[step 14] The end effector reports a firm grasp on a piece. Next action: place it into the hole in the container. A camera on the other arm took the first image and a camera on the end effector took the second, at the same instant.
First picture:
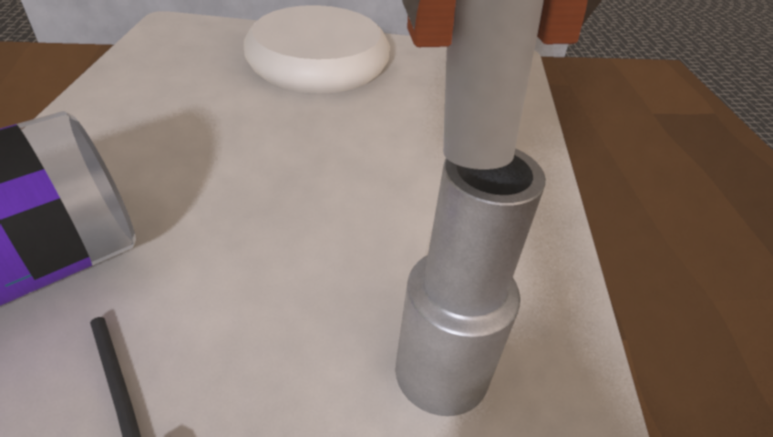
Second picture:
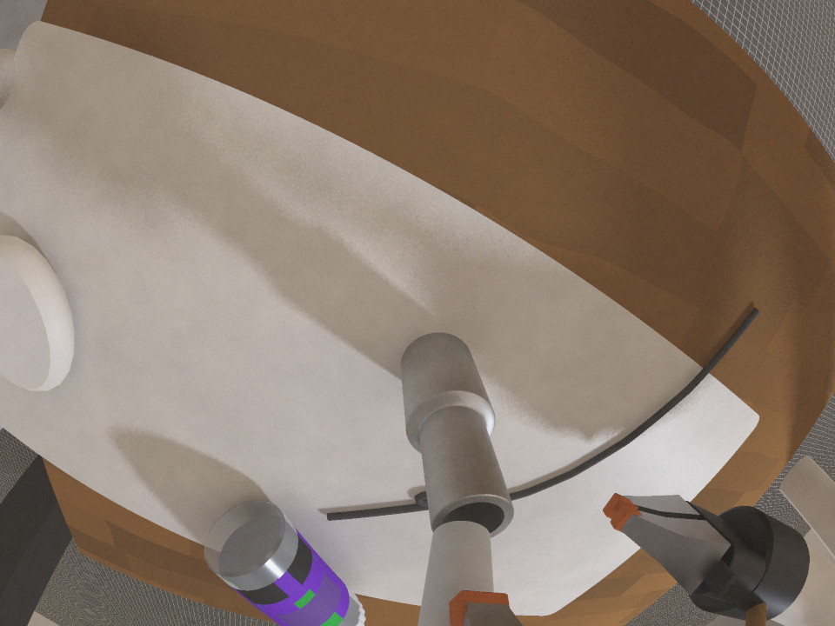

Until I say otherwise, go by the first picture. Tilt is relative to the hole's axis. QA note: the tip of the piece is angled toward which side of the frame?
Right
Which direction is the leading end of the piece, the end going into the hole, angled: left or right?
right
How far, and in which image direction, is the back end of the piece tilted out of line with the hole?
6° to the left
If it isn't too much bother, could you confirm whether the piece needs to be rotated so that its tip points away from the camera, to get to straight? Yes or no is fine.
Yes
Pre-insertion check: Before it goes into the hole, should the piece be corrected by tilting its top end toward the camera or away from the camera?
Its top end should be tilted 9° toward the camera.
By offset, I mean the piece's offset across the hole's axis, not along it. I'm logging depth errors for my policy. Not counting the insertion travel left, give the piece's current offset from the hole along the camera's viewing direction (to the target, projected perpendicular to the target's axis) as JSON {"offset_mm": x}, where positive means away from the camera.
{"offset_mm": 1}
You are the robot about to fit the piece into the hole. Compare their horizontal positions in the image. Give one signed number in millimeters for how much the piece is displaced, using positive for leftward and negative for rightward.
+5 mm
